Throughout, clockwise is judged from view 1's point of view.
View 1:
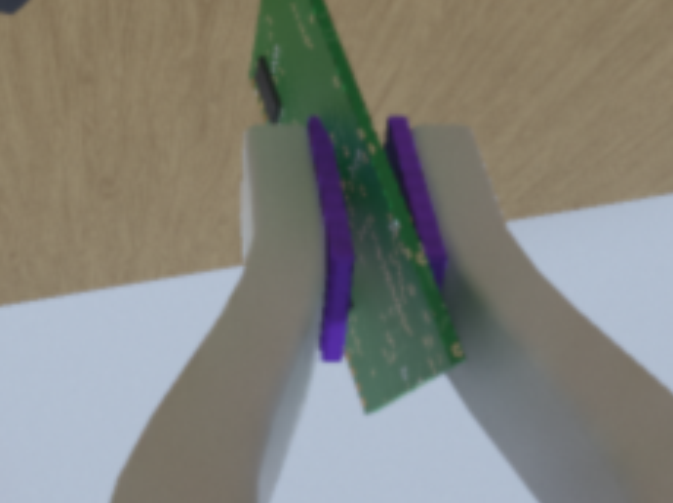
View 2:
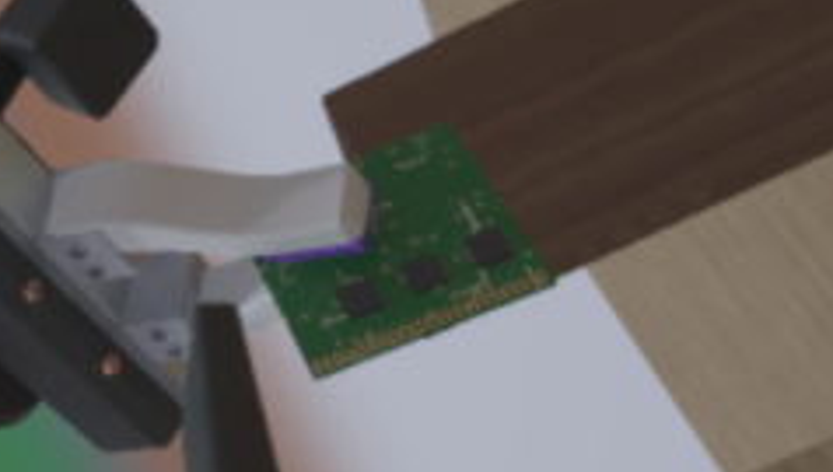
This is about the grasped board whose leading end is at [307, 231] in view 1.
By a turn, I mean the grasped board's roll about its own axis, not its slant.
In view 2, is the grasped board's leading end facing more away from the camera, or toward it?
toward
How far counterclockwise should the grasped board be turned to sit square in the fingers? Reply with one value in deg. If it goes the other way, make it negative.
-16
